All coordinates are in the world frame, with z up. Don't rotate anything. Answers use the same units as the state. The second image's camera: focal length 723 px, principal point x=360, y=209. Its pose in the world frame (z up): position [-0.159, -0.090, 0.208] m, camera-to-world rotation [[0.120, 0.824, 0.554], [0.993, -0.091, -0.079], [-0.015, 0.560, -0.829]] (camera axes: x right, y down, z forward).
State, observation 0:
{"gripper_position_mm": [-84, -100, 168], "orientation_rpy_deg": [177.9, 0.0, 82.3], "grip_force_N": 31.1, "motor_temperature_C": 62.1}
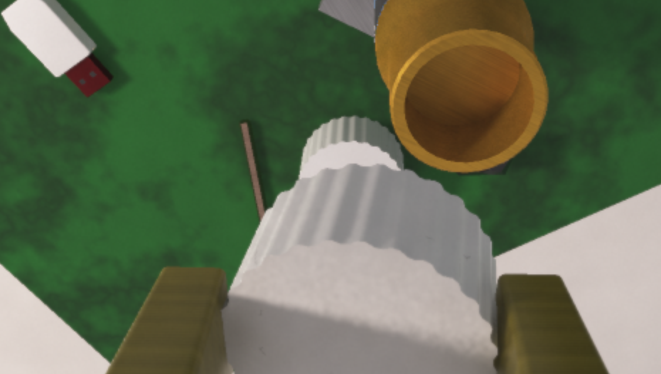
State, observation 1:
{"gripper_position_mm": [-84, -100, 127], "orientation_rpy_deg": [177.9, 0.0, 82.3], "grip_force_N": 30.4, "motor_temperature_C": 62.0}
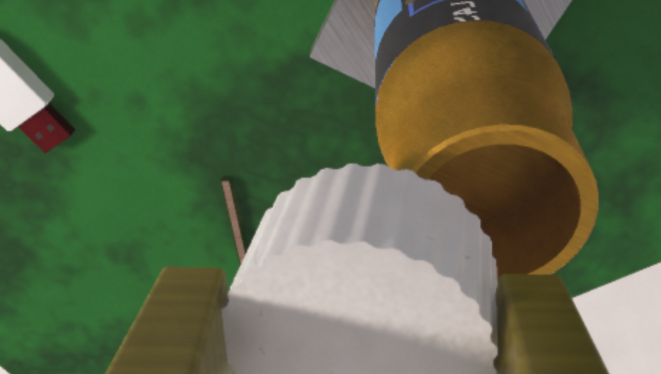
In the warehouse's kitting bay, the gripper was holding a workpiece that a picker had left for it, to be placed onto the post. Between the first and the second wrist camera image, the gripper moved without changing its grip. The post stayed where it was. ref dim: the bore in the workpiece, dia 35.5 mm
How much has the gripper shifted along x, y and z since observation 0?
[0, 0, -41]
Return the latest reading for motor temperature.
62.0 C
